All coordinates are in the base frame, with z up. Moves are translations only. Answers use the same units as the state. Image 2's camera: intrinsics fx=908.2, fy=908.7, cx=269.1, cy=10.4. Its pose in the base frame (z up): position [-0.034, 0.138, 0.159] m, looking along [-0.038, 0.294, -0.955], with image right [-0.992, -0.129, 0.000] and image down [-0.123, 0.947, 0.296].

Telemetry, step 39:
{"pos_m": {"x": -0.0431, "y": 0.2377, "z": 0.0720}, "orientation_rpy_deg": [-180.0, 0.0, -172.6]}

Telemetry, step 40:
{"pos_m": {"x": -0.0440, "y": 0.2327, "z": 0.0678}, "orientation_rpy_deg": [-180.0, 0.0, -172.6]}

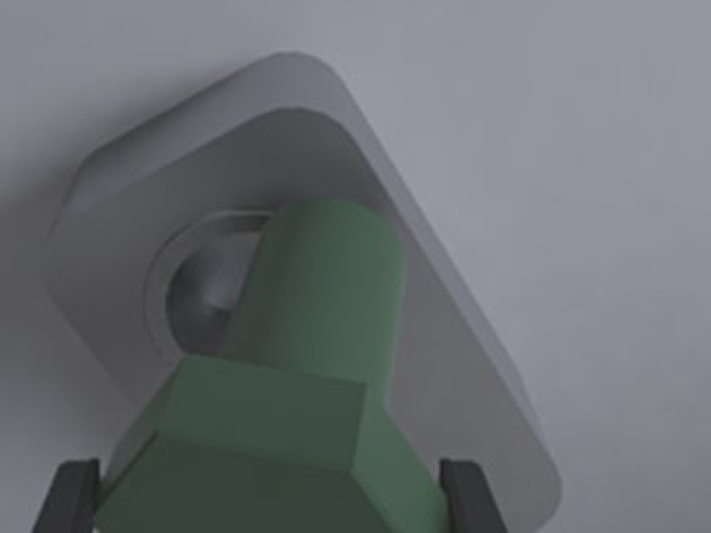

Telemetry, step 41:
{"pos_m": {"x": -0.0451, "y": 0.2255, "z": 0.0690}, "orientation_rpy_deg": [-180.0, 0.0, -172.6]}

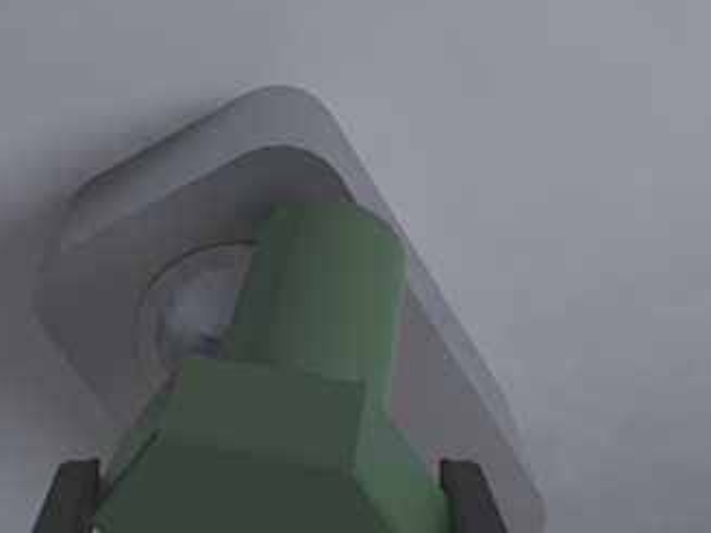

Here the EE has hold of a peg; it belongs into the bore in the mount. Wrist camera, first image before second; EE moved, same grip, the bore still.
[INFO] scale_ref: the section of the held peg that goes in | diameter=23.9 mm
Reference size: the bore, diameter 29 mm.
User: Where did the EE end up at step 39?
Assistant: {"x": -0.0431, "y": 0.2377, "z": 0.0720}
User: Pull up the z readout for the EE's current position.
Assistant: 0.0690 m
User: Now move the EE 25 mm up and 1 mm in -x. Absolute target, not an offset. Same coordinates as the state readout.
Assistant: {"x": -0.0461, "y": 0.2255, "z": 0.0940}
